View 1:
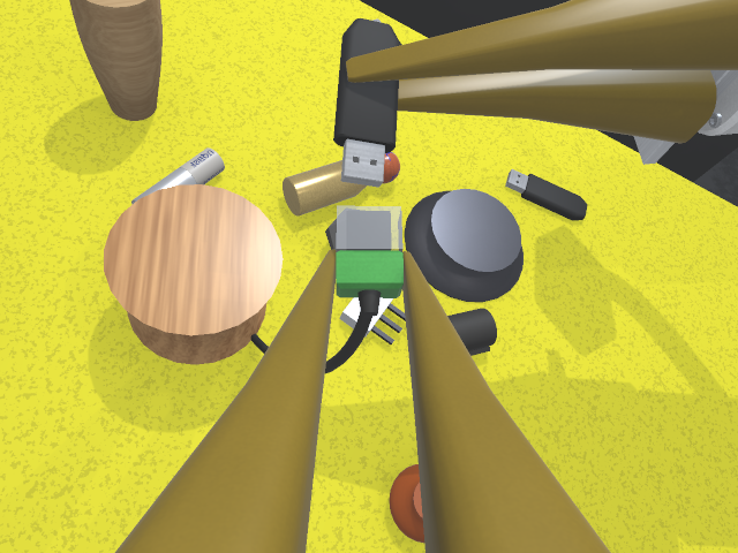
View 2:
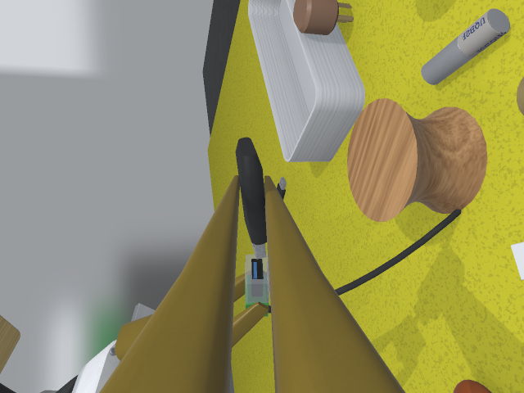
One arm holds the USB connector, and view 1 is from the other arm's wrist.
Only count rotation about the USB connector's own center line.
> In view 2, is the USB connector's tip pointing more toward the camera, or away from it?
Away
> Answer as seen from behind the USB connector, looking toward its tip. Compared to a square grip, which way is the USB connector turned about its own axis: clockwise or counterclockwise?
Counterclockwise
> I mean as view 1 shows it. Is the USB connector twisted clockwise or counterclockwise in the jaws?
Clockwise
